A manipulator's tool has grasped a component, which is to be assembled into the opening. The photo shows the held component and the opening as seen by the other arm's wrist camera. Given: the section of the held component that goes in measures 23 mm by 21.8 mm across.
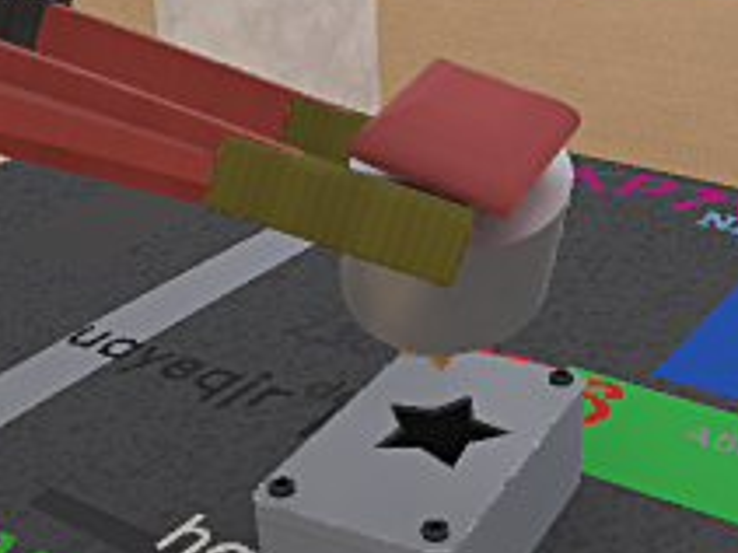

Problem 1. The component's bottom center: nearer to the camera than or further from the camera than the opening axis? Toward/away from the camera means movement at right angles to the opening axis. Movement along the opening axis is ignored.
nearer
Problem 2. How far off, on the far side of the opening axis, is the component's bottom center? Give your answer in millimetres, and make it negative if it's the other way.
-8.2
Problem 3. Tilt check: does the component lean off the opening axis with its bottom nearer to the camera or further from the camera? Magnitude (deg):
further, 18°
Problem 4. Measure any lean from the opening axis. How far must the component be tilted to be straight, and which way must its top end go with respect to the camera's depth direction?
18 degrees, top end away from the camera
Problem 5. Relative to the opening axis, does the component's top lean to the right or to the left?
right
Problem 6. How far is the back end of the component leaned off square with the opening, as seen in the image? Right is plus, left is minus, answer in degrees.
7°
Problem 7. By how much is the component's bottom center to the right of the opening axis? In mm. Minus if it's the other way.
-0.4
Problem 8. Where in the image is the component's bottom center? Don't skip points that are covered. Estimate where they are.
(435, 345)
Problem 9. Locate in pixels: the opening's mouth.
(439, 428)
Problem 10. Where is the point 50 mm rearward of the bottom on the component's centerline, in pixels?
(466, 147)
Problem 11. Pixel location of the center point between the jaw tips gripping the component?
(471, 212)
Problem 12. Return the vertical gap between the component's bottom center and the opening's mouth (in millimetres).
25.0 mm
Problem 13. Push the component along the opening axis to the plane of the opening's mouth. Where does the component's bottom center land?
(437, 448)
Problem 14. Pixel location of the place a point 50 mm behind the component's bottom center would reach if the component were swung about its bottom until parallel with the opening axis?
(429, 108)
